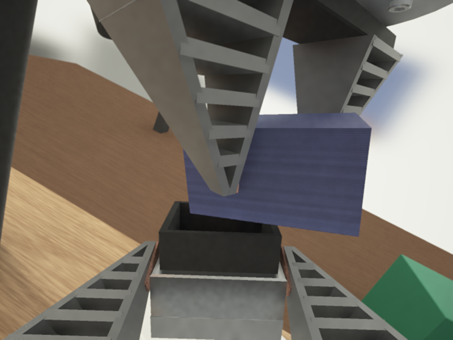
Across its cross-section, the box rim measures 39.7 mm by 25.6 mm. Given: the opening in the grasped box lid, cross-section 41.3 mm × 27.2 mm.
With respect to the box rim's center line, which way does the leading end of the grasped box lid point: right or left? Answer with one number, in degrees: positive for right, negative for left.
5
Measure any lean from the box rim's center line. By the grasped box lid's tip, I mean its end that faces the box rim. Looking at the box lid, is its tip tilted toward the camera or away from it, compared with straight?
away
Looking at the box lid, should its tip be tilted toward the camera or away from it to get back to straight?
toward
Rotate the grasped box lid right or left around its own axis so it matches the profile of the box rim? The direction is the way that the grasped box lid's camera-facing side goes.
Right
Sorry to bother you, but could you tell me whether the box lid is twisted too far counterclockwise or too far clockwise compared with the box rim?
Clockwise
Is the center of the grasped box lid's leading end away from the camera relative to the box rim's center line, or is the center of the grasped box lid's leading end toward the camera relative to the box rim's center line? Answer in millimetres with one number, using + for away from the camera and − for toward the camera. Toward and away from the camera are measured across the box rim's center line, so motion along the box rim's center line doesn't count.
-10.4
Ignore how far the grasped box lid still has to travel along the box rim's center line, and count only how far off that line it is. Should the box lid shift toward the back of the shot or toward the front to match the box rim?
Toward the back
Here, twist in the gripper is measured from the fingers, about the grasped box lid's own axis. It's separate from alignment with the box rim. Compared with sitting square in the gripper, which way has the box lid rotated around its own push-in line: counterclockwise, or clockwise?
It has rotated counterclockwise, by 27 degrees.
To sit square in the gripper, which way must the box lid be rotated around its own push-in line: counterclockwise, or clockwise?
It must be rotated clockwise, by 27 degrees.
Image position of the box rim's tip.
(221, 216)
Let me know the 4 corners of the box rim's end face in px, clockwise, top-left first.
(174, 201), (268, 204), (282, 236), (158, 231)
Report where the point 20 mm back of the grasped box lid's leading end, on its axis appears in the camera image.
(274, 137)
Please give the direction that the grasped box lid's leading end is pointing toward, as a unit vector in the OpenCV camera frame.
[0.06, 0.95, 0.30]
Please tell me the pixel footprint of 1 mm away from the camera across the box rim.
1.2
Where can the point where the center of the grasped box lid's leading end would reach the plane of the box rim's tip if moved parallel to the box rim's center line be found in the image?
(271, 235)
